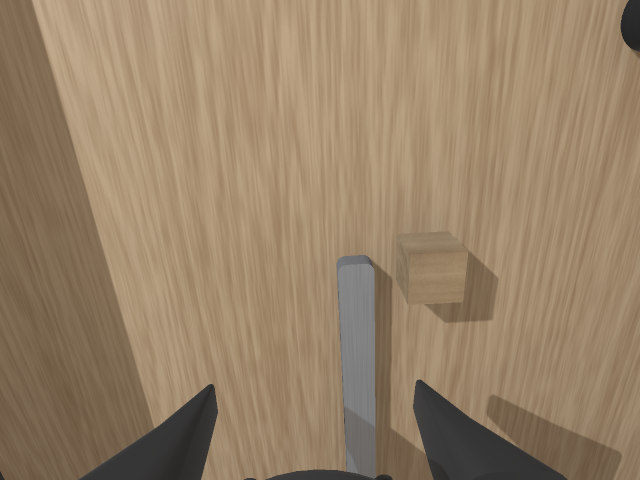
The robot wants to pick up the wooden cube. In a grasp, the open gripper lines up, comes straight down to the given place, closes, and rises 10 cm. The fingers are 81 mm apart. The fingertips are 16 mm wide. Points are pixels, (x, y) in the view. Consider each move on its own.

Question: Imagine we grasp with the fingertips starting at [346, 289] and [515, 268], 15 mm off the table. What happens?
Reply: It's held firmly, and lifts cleanly.

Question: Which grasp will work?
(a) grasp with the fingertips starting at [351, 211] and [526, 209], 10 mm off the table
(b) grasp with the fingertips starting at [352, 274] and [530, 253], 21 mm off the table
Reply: (b)

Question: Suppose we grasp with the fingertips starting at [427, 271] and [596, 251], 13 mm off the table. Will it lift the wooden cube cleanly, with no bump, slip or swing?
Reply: No.

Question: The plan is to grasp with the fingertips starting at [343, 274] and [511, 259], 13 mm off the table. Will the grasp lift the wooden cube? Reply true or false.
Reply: true

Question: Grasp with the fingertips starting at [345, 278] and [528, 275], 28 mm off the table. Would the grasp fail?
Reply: Yes

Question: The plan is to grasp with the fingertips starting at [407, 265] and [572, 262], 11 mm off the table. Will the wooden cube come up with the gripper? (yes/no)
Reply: no

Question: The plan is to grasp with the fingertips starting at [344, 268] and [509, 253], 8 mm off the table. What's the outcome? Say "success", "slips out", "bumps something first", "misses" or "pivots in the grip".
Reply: bumps something first
